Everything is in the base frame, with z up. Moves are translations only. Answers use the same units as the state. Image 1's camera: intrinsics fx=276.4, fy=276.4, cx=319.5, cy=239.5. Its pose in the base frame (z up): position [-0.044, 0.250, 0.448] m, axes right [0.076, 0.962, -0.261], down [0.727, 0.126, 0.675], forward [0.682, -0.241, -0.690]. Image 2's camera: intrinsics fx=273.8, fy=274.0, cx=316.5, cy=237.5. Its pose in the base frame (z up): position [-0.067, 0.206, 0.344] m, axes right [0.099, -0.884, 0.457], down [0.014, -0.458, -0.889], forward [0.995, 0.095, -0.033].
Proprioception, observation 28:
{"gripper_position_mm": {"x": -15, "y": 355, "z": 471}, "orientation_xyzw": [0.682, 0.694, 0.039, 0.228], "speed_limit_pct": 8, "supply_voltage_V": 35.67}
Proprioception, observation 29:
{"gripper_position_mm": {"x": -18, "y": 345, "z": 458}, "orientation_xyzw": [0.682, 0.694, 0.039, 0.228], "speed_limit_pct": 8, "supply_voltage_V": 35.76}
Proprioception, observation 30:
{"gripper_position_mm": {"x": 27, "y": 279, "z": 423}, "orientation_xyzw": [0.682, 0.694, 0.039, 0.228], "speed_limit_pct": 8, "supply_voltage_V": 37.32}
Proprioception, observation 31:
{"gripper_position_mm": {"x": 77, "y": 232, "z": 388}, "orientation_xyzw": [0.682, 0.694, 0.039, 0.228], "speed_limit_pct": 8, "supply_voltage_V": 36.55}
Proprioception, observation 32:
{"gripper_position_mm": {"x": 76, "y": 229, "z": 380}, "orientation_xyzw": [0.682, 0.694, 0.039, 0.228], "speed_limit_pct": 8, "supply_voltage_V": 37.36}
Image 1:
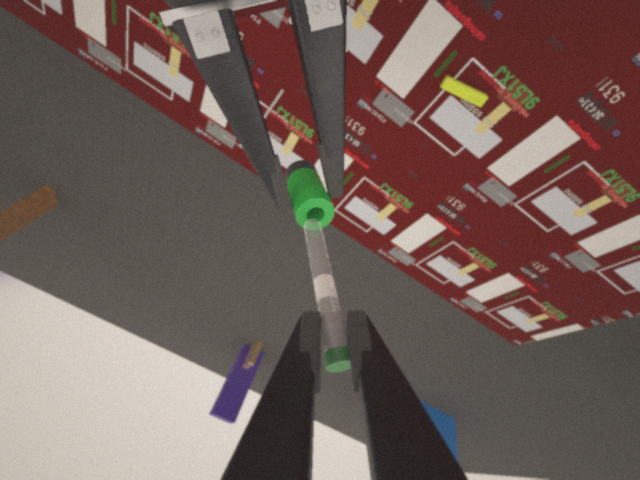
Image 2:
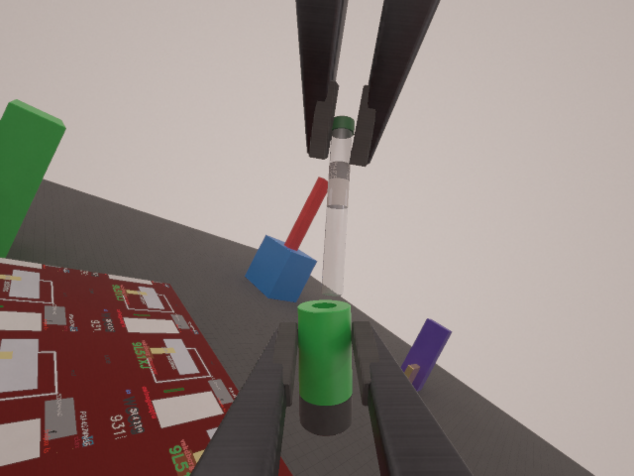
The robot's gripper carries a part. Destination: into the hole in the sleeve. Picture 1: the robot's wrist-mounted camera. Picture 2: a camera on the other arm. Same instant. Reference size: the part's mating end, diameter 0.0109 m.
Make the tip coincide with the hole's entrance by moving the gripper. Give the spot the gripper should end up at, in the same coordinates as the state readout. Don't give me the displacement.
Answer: {"x": 73, "y": 230, "z": 374}
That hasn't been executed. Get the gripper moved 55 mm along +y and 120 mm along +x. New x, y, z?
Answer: {"x": 196, "y": 284, "z": 380}
